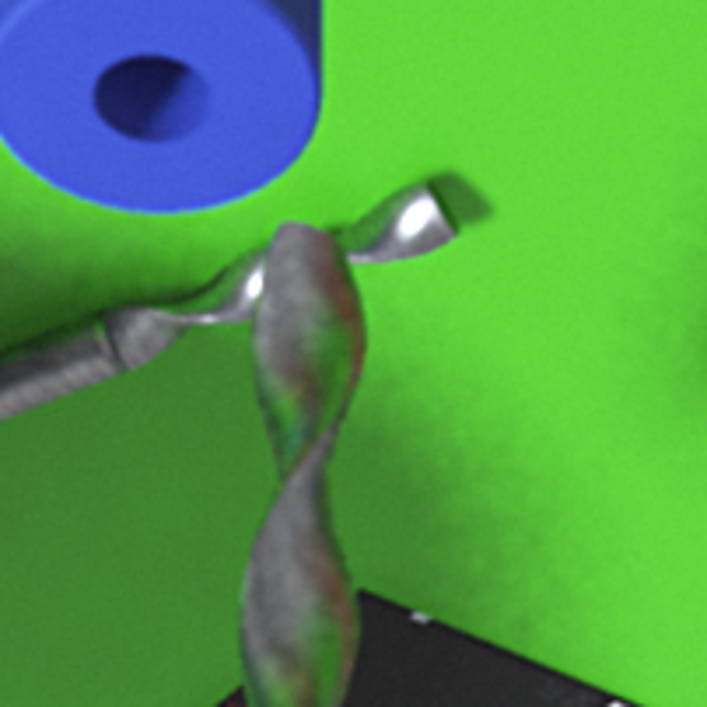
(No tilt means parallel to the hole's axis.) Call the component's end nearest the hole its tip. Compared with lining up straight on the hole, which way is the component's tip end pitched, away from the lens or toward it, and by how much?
Toward the lens, 21°
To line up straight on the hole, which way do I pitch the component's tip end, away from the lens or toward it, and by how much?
Away from the lens, 21°
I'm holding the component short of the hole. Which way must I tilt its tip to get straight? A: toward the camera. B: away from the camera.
B
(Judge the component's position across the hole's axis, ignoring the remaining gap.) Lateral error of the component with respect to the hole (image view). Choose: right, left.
Right
